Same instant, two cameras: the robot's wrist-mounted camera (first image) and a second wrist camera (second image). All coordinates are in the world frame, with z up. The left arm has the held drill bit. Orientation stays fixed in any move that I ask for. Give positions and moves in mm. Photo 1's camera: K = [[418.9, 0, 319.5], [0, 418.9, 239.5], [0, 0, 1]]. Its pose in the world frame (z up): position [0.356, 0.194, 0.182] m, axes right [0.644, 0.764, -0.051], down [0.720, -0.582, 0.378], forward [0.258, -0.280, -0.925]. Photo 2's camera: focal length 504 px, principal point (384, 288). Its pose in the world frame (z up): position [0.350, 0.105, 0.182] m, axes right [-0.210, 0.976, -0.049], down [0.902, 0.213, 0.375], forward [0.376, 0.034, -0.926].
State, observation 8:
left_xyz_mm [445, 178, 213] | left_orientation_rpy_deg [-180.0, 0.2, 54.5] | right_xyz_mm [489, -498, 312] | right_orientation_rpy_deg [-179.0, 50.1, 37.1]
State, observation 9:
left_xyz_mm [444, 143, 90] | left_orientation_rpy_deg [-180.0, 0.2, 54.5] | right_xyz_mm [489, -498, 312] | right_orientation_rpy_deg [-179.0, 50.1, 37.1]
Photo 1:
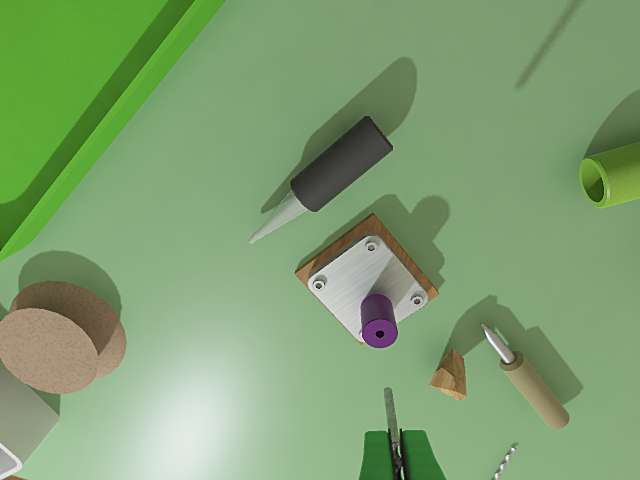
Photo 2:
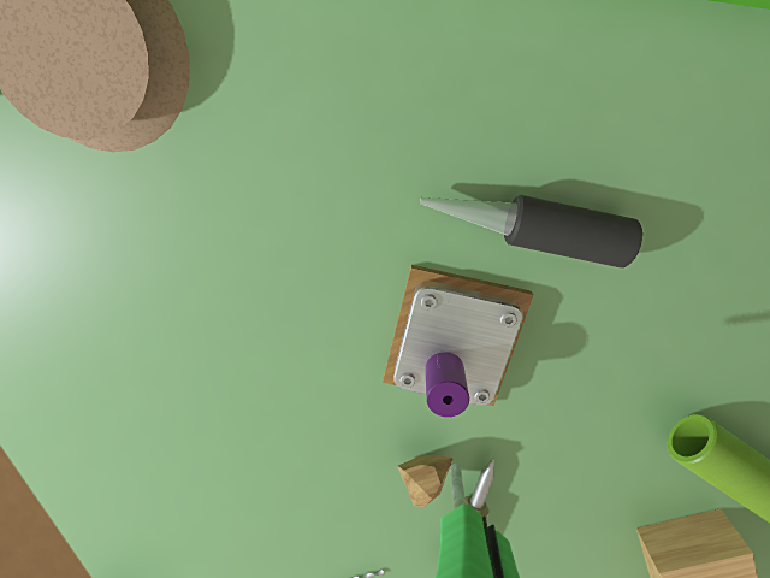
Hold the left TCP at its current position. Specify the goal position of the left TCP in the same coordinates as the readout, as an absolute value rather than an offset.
[444, 143, 90]

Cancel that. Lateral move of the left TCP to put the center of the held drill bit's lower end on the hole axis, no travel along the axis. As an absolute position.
[444, 143, 90]

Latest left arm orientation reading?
[-180.0, 0.2, 54.5]
